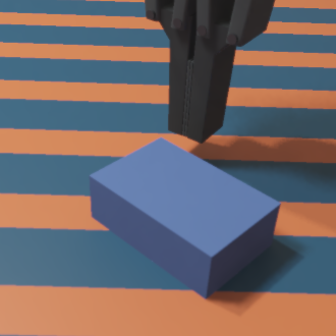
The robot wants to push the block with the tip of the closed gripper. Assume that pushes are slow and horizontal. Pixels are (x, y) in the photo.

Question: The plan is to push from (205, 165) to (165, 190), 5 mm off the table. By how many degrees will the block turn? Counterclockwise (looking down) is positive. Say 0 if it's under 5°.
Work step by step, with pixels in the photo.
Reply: In the photo, it goes mostly left.
The center of mass is at (181, 210). Projected to the push's height, it's at (180, 221).
The push's line passes above the center of mass.
Pushing left, above the center of mass, turns it counterclockwise.
Answer: 22
